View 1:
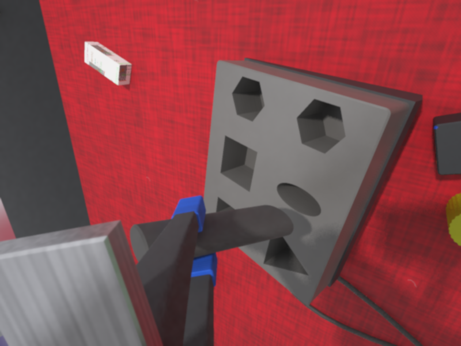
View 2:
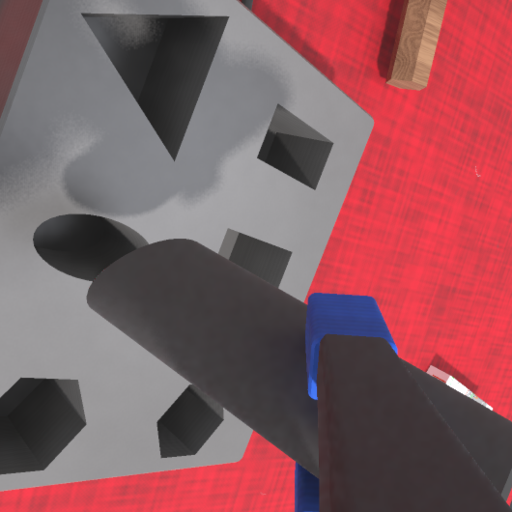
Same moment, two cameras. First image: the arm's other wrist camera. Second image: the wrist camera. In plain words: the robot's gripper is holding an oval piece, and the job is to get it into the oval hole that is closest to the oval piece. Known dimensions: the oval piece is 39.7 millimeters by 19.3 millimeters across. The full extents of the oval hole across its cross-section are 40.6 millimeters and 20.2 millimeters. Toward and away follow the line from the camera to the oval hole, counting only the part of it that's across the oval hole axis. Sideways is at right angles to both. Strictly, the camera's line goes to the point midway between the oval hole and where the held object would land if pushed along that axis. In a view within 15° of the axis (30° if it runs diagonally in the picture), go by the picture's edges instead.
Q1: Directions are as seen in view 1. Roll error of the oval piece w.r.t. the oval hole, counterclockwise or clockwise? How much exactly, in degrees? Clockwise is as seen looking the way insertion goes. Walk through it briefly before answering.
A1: Across its leading end, its midline runs from [273, 231] to [274, 207]
Matched to the oval hole, that would run from [270, 229] to [277, 209]
So it's rolled about 22° counterclockwise
So: counterclockwise, 22°

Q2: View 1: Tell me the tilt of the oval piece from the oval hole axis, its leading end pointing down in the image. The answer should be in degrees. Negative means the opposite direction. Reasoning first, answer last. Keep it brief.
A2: Leading end at [274, 219]
50 mm back along its center line: [209, 232]
If it were straight, that would be at [220, 251]
The difference has a component of 22.9 px up in the image
At about 1.75 px/mm, that's 22.9 / 1.75 = 13.1 mm
Its tail end leans asin(13.1 / 50) = 15° that way, so its leading end points down in the image
So: 15

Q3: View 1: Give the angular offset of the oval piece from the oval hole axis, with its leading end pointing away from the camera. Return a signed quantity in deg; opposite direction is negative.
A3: -4
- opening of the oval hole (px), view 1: [297, 199]
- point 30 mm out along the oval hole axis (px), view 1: [273, 212]
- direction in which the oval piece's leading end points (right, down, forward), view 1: [0.85, -0.06, 0.52]
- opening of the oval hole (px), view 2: [98, 249]
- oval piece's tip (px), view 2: [149, 273]
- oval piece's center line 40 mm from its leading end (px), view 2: [271, 351]
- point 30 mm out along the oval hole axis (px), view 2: [150, 282]
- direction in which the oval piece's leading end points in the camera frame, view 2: [-0.79, -0.43, 0.45]
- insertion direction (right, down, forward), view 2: [-0.68, -0.30, 0.66]
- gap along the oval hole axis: 32.5 mm
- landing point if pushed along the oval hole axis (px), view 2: [92, 238]
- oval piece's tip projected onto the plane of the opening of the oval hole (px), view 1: [300, 204]

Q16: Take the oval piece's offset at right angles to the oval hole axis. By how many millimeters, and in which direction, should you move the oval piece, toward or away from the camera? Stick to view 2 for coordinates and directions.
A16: 3.9 mm away from the camera
